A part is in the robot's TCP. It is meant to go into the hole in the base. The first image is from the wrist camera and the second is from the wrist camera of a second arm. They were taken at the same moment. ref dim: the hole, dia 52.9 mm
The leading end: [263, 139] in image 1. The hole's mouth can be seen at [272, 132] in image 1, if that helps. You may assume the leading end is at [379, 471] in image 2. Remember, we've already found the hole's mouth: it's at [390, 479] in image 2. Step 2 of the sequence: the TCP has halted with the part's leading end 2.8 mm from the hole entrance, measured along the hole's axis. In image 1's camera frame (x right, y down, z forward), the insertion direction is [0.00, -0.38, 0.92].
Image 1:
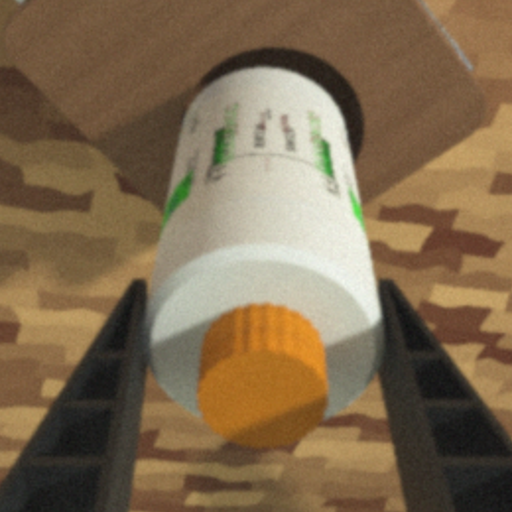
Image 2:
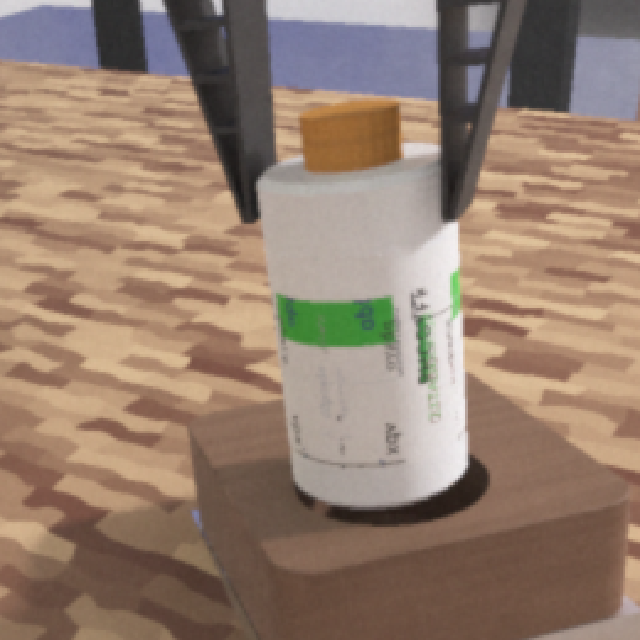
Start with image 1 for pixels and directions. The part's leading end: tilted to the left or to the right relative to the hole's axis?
Right
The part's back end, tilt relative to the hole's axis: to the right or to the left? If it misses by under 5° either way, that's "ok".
ok
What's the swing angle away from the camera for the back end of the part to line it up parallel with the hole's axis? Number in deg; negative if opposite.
-1
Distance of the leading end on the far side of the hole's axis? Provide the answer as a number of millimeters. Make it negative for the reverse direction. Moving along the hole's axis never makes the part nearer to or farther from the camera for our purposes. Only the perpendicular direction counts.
0.7
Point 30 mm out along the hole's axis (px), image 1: [277, 187]
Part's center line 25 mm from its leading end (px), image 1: [263, 187]
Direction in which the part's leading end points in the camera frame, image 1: [0.03, -0.40, 0.92]
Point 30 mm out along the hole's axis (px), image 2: [387, 376]
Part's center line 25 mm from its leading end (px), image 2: [372, 385]
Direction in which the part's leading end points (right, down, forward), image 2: [0.14, 0.87, 0.47]
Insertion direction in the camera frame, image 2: [0.10, 0.88, 0.46]
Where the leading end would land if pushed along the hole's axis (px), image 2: [380, 480]
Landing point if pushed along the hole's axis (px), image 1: [262, 135]
